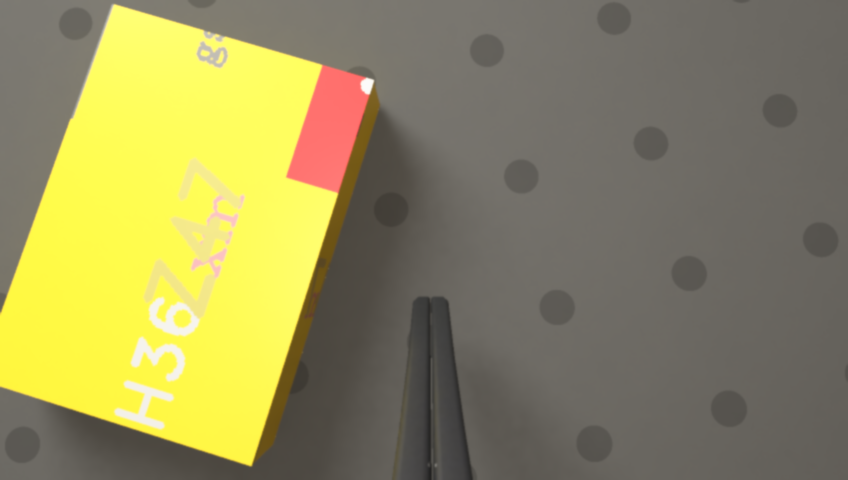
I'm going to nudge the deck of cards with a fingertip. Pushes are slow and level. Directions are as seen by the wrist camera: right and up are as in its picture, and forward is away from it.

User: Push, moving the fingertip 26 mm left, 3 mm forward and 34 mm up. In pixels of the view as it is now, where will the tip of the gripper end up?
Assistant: (317, 154)

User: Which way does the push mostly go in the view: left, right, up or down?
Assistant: up

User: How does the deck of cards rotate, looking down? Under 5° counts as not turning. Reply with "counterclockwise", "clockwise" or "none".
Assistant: counterclockwise
